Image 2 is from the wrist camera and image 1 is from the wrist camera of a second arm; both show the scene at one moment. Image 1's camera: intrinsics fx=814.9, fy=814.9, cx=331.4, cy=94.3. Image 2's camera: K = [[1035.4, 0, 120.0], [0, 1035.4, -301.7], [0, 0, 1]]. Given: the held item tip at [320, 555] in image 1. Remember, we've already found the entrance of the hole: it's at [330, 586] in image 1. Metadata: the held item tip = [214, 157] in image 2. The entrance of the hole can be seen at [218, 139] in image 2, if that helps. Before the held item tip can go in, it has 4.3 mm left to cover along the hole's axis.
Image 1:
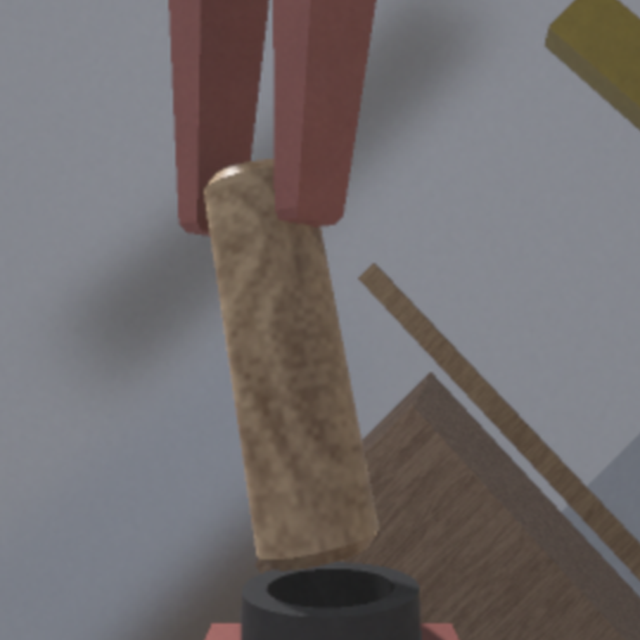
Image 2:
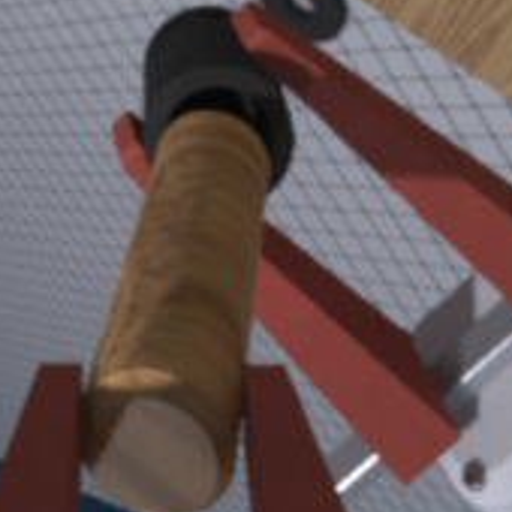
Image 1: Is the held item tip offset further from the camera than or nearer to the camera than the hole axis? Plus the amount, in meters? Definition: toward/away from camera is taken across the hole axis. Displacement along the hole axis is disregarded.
0.000 m
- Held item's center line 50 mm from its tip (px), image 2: [168, 376]
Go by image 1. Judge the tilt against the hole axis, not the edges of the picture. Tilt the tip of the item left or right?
Left
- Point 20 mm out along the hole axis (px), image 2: [226, 200]
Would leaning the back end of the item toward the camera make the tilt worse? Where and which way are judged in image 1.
No
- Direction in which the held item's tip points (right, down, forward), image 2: [0.20, -0.13, 0.97]
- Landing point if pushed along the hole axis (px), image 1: [320, 586]
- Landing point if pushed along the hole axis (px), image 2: [212, 145]
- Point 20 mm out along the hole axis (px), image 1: [328, 446]
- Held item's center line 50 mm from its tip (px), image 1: [267, 239]
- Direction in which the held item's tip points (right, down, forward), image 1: [0.19, 0.92, -0.33]
